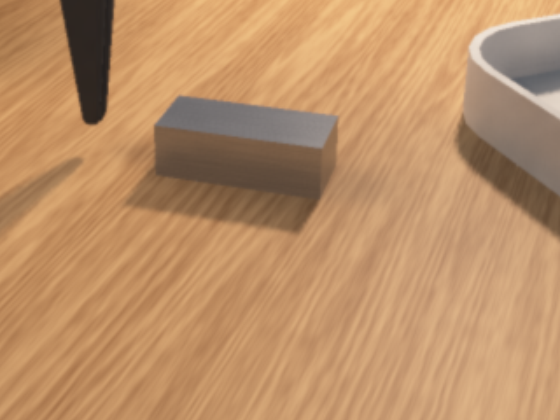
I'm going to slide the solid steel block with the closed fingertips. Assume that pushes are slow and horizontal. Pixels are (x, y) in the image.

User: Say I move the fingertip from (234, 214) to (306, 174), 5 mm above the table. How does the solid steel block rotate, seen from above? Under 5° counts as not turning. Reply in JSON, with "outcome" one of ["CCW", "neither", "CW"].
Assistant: {"outcome": "CCW"}
